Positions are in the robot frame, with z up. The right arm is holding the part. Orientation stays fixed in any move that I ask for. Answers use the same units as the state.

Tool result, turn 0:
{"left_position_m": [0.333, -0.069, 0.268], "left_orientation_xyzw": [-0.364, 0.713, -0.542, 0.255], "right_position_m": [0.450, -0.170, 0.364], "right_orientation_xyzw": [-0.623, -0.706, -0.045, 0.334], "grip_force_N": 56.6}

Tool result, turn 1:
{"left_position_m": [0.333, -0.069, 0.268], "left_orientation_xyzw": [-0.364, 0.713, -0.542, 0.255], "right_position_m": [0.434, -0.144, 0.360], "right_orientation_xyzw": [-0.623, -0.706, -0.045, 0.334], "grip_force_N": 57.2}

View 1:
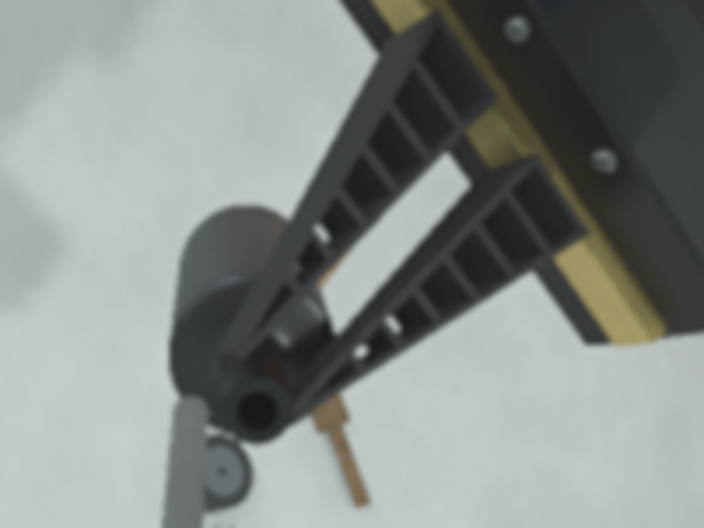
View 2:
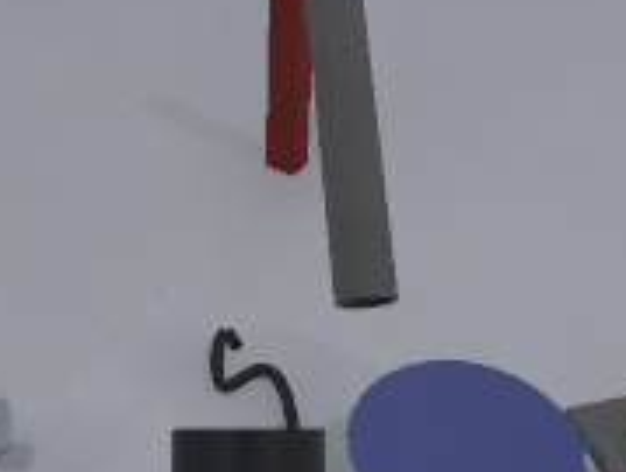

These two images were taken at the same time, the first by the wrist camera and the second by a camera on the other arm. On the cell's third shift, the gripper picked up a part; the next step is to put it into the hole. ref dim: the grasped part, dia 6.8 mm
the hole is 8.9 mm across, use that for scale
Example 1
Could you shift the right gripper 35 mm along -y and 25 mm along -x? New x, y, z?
[0.409, -0.179, 0.360]
